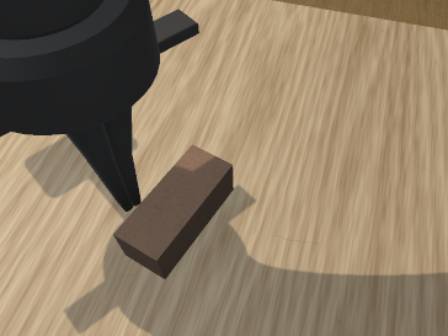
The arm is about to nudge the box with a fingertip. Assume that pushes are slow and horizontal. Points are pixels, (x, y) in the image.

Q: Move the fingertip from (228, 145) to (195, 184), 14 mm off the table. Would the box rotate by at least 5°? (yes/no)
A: no
